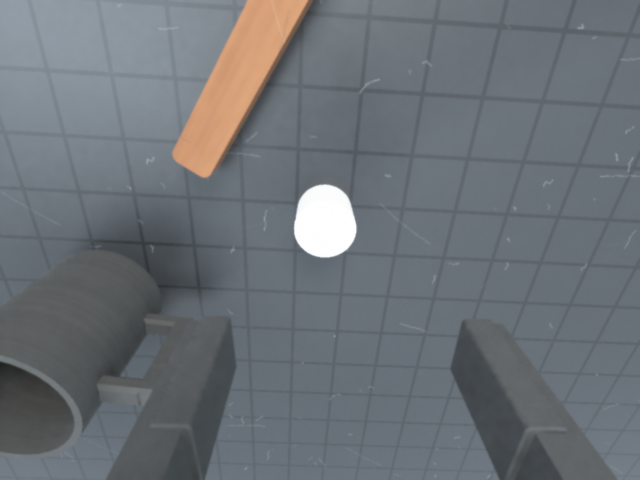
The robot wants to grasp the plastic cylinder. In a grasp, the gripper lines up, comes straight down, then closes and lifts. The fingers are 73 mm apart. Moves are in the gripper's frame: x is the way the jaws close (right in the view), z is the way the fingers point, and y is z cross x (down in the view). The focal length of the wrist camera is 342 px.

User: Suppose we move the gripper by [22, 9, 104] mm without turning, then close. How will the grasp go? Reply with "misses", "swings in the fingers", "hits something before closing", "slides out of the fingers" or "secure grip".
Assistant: hits something before closing

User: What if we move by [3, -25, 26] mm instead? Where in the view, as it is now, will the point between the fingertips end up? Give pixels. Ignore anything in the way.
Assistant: [350, 242]

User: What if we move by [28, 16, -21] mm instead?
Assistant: [443, 437]

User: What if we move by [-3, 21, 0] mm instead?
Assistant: [334, 388]

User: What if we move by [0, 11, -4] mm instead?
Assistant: [344, 377]

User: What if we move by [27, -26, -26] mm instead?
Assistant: [475, 341]

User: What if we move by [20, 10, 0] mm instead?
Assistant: [400, 367]

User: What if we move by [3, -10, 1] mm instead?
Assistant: [355, 318]

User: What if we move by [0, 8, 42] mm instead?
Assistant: [337, 292]
